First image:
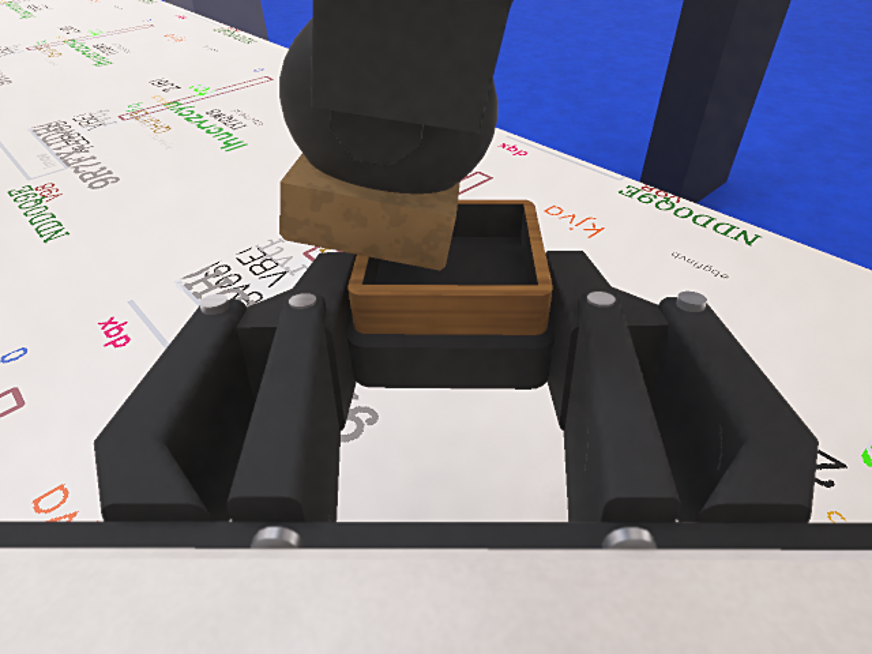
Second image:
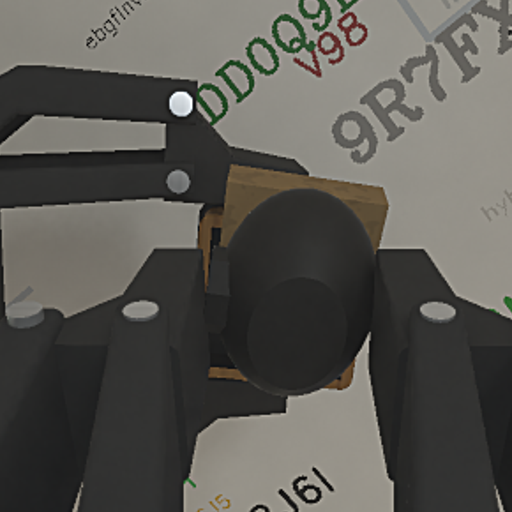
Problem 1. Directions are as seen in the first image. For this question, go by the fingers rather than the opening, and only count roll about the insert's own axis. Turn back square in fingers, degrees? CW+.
-9°

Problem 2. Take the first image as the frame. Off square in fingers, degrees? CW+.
+9°

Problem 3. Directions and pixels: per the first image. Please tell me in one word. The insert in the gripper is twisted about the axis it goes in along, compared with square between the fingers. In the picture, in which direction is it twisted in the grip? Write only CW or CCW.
CW

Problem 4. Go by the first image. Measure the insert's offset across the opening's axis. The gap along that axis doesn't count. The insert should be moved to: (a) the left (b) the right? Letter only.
b

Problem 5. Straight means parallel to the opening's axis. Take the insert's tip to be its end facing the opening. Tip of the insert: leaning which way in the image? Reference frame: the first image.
Left

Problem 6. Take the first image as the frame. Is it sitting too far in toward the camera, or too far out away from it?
Too far out away from it

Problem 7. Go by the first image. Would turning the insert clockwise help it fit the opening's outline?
No.
